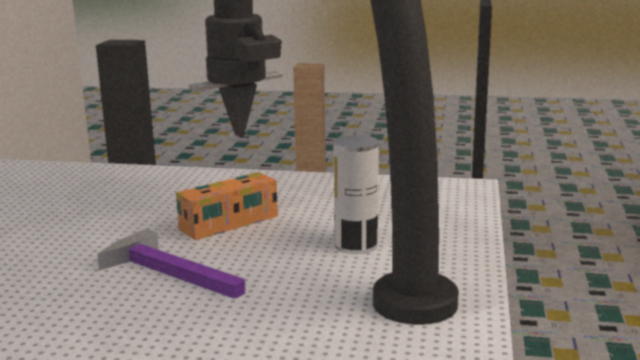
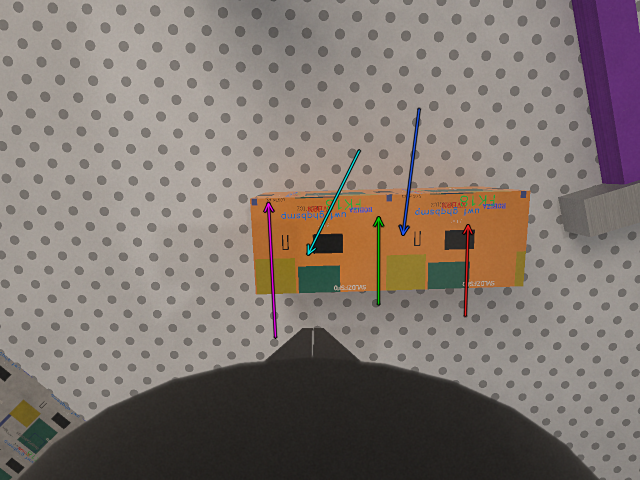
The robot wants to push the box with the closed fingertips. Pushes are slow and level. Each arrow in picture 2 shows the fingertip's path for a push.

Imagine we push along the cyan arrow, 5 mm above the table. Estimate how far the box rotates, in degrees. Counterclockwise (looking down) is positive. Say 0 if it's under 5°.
38
